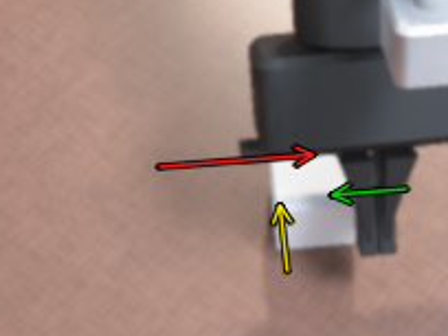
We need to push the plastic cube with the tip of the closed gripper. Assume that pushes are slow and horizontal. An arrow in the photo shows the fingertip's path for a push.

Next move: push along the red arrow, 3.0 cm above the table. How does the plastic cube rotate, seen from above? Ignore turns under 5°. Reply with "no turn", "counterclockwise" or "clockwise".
clockwise

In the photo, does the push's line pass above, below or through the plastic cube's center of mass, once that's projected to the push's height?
Above it

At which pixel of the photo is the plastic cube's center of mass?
(312, 193)
